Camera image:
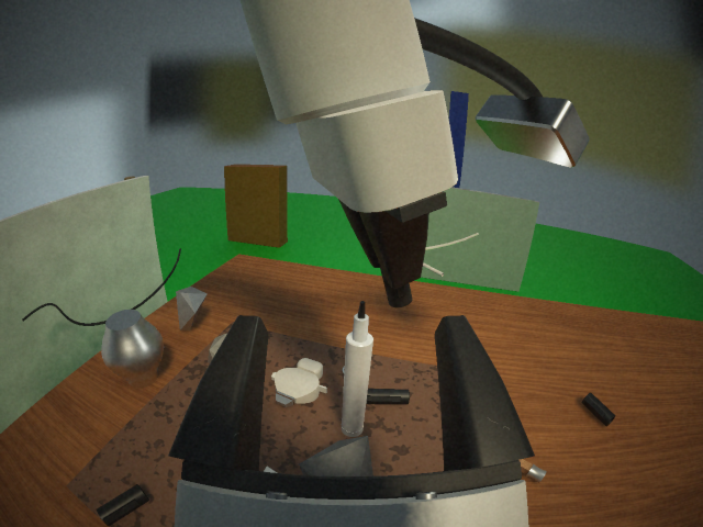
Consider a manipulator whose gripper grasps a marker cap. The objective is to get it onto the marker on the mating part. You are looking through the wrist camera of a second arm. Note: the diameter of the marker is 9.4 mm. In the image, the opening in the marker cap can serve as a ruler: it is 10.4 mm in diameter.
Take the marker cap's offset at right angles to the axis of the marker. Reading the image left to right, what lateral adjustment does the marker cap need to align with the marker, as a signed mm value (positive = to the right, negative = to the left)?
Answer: -21.3 mm
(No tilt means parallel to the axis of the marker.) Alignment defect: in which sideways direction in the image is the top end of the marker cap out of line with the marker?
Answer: Left
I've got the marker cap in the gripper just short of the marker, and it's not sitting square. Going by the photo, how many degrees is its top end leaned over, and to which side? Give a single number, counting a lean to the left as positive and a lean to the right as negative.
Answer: 18°
